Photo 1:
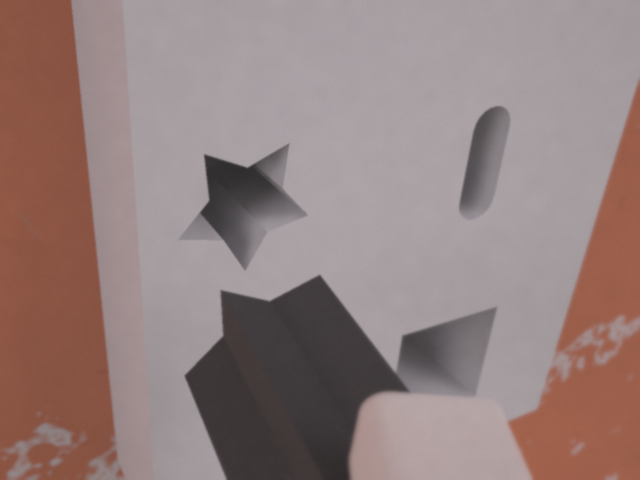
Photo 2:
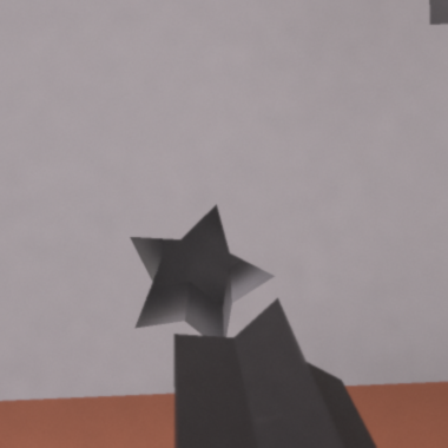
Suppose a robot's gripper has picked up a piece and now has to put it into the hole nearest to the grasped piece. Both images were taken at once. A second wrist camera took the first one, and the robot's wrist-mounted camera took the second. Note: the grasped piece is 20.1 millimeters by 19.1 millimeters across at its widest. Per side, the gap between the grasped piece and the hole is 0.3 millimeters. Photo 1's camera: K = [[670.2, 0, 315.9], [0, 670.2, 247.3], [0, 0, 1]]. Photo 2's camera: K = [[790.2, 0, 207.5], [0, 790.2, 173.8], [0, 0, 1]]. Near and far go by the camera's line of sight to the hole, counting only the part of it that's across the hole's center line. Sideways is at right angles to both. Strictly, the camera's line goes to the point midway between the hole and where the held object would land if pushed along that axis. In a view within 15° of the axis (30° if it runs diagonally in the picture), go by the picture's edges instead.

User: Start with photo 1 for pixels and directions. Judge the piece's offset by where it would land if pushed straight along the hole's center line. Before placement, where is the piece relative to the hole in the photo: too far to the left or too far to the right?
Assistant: It's too far to the left.

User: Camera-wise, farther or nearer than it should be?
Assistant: Farther

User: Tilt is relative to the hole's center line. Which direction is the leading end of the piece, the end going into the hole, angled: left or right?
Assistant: right

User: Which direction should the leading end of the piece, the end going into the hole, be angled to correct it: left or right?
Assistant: left

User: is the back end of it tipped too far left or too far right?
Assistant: left

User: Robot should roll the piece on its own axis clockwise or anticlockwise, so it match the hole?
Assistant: anticlockwise

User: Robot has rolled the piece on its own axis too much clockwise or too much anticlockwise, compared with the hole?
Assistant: clockwise
